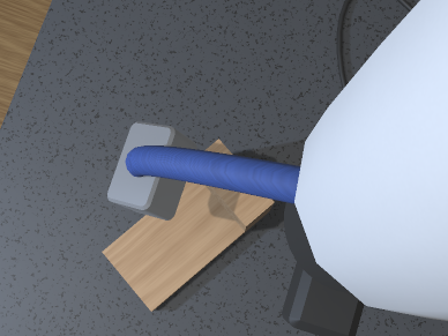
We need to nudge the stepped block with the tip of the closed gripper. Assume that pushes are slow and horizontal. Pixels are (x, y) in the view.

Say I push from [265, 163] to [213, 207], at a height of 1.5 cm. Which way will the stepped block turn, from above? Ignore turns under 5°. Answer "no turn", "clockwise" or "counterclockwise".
no turn
